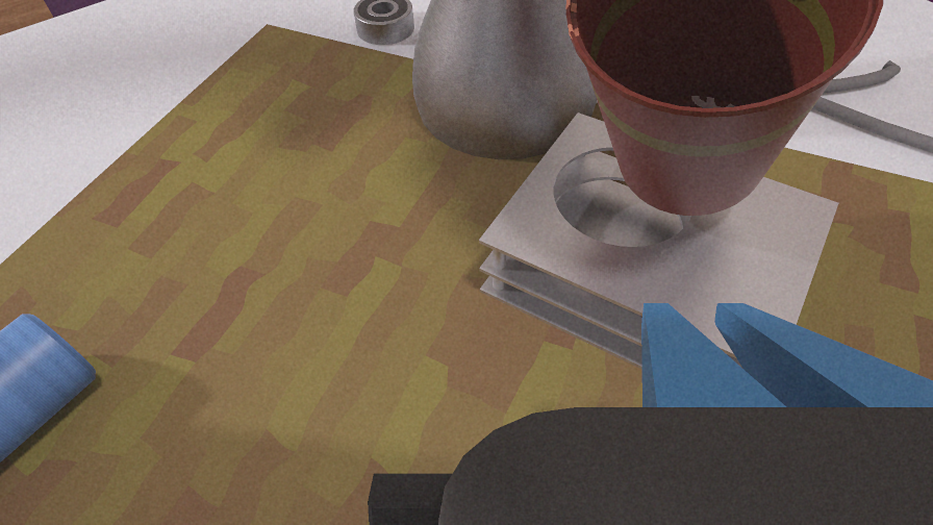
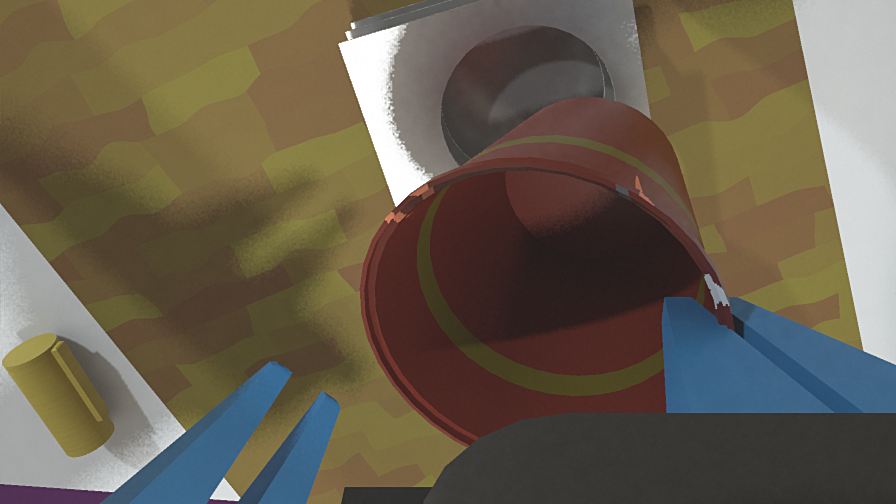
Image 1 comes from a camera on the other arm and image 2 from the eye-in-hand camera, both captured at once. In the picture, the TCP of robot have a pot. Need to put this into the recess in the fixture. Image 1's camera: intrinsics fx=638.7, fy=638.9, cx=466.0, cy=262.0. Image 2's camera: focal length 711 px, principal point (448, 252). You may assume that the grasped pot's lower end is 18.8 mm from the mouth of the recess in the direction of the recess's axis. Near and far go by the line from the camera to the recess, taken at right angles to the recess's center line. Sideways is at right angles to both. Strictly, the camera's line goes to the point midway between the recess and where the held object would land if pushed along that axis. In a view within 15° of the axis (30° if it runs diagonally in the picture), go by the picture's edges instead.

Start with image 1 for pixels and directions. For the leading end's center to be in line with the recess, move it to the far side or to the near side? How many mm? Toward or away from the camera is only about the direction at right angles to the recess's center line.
Near side, 7.9 mm

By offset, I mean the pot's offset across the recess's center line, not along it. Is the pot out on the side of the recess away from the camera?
Yes

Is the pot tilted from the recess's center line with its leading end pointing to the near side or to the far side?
Far side

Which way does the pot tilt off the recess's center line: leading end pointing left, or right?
Right
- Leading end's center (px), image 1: (690, 153)
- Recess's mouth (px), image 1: (622, 193)
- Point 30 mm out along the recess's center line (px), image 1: (637, 130)
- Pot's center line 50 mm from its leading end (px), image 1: (705, 54)
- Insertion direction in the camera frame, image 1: [0.03, 0.62, 0.78]
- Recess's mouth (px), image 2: (528, 115)
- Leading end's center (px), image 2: (588, 182)
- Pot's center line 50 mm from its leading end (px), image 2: (555, 274)
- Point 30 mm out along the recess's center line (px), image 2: (540, 151)
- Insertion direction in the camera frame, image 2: [-0.01, -0.47, 0.88]
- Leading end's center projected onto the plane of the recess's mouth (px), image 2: (577, 158)
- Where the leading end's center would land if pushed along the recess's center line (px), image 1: (678, 191)

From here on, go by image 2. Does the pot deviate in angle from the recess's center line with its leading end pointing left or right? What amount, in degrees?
Right, 18°

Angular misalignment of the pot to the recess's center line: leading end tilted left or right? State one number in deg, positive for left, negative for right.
-18
